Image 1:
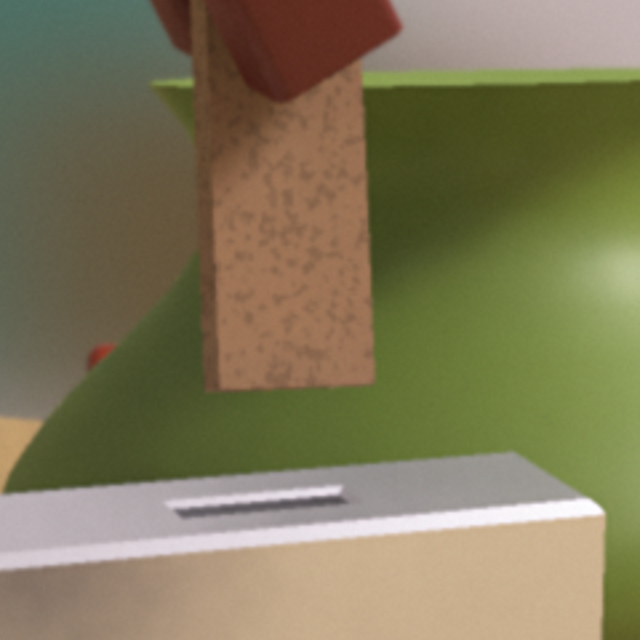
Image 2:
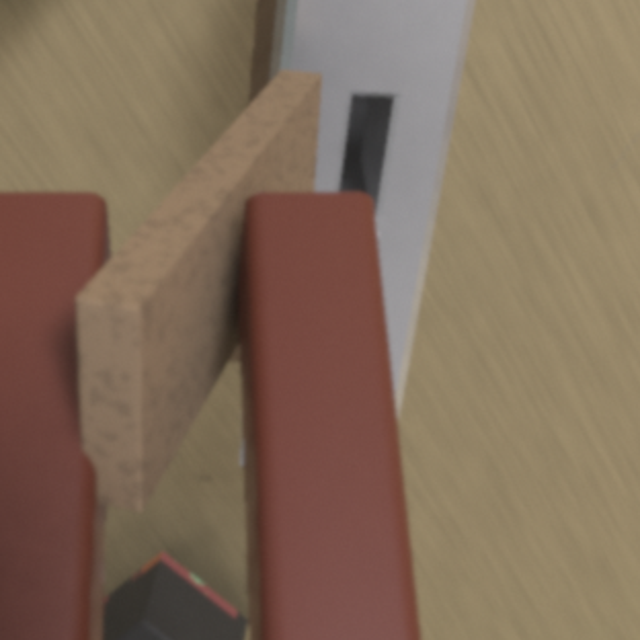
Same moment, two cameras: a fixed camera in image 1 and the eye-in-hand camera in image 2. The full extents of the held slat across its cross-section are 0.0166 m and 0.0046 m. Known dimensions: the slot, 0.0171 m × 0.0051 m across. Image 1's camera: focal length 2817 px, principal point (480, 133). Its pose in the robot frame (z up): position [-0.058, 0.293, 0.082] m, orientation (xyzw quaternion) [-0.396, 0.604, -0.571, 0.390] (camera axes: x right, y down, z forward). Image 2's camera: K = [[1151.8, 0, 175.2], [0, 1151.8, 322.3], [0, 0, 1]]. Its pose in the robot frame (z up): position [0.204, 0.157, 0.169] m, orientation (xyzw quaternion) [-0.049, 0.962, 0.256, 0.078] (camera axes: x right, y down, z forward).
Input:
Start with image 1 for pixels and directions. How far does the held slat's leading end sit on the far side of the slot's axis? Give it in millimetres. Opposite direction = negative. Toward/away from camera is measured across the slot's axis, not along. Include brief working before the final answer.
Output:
Image 1: tip at (290, 389), slot at (264, 501)
Image 2: tip at (298, 143), slot at (363, 164)
Let g be the gap along the axis, d the offset away from image 1's camera, and s the offset to the right in image 1
s ≈ 2.4 mm
In image 1 it looks 11.2 mm out along the axis: 0.96 g + 0.27 d = 11.2
In image 2 it looks -6.7 mm across the axis (right is positive): -0.8 d + 0.6 s = -6.7
Solving: g = 8.8 mm, d = 10.2 mm
=> +10.2

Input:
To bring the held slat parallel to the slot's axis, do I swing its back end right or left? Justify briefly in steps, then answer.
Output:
Tip at (290, 389)
20 mm back along its center line: (282, 190)
If it were straight, that would be at (292, 192)
The difference has a component of 10.4 px left
At about 10.0 px/mm, that's 10.4 / 10.0 = 1.0 mm
Its back end leans asin(1.0 / 20) = 3° that way, so its tip points right
=> Right

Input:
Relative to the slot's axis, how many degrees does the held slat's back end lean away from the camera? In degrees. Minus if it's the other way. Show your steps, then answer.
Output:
If it were straight, the held slat would be seen about 76° from end-on
It's seen about 90° from end-on
Its back end leans 90 - 76 = 14° away from the camera, so its tip points towards the camera
=> +14

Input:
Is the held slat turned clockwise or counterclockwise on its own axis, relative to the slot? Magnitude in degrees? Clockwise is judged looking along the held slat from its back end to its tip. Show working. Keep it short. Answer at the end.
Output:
Across its tip, its midline runs from (212, 392) to (366, 385)
Matched to the slot, that would run from (210, 392) to (367, 385)
So it's rolled about 3° counterclockwise
=> Counterclockwise, 3°
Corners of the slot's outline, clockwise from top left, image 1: (171, 502), (338, 488), (355, 501), (186, 516)
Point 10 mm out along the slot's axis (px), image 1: (265, 401)
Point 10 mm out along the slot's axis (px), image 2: (370, 197)
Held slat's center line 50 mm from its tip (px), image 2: (157, 342)
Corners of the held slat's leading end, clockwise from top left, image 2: (282, 69), (322, 72), (313, 213), (275, 208)
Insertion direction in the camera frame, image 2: [0.07, -0.50, 0.87]
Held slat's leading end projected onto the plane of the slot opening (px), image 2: (296, 116)
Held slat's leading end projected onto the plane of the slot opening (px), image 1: (288, 474)

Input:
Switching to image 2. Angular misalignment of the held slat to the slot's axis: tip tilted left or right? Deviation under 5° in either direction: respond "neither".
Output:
Right

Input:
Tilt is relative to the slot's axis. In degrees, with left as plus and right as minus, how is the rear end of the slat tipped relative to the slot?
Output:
+13°

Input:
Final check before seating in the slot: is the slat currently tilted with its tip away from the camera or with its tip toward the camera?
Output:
It is tilted with its tip 5° away from the camera.

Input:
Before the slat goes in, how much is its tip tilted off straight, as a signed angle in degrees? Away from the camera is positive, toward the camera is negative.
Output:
+5°
